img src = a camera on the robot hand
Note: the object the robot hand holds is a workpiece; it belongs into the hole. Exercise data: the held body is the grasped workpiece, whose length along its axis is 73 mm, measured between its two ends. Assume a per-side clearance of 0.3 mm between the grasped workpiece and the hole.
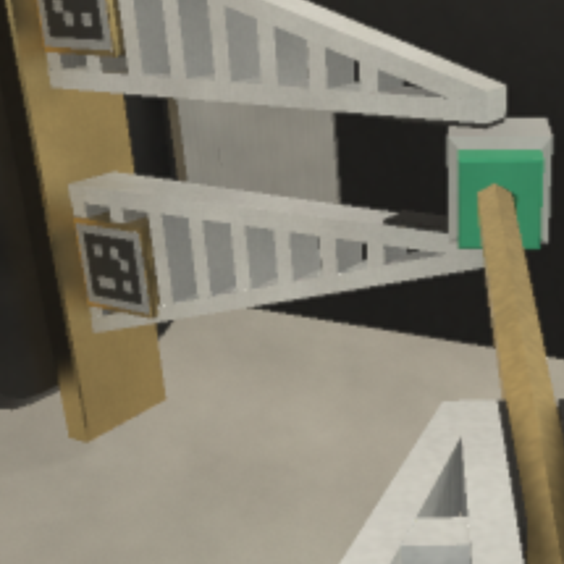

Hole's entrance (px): (499, 205)
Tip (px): (494, 201)
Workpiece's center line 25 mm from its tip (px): (510, 296)
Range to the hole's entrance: 13.6 cm
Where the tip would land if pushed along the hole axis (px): (493, 178)
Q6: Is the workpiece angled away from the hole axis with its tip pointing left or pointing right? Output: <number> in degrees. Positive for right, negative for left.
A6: -3
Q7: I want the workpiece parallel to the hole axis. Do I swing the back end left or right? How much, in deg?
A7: 3° left
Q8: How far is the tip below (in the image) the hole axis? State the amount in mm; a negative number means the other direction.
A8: -3.6
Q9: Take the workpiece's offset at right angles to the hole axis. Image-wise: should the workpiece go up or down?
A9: Down
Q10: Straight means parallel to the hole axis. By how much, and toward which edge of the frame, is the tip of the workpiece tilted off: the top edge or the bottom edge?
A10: 8° toward the top edge
